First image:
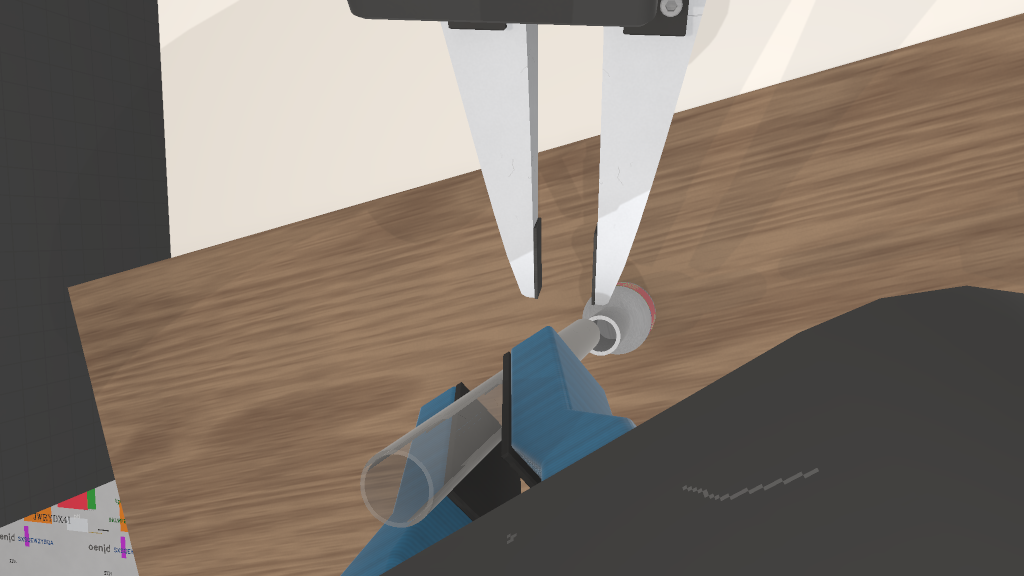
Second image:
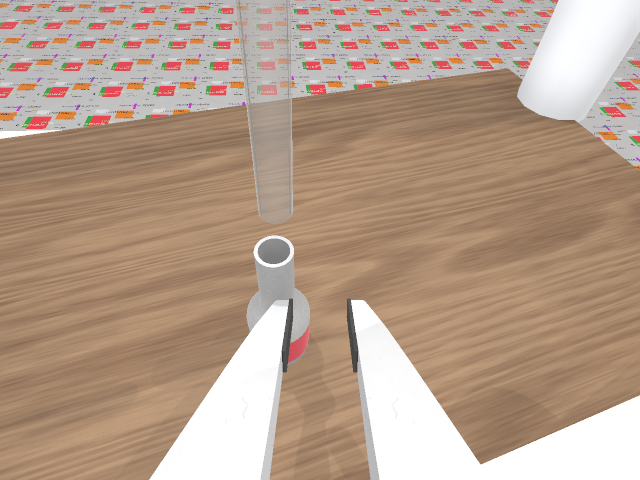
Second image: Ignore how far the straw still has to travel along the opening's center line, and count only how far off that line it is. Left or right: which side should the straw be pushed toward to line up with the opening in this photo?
left

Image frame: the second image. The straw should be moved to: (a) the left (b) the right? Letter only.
a

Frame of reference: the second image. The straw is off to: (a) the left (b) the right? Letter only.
b

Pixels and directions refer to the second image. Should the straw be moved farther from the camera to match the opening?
Yes

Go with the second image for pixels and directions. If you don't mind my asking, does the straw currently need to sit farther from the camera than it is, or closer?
farther

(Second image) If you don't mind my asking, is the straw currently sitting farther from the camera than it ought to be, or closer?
closer
